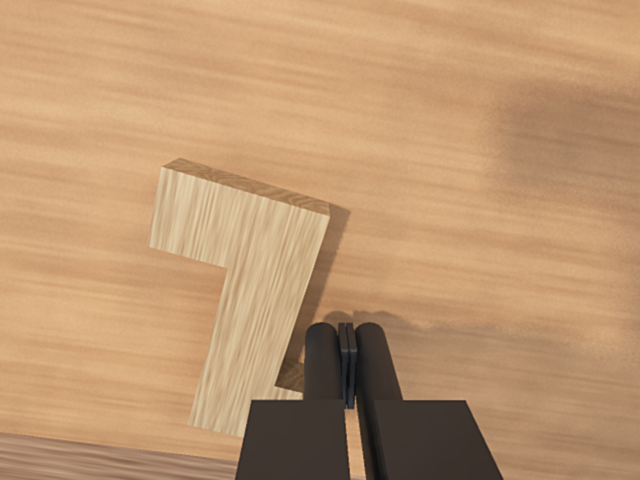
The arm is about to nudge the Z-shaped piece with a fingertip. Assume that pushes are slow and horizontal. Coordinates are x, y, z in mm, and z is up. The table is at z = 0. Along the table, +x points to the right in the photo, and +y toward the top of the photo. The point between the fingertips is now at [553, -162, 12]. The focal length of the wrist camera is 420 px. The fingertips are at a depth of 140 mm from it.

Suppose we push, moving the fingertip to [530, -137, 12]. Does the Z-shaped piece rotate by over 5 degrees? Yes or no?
Yes

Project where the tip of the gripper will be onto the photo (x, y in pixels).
[270, 282]
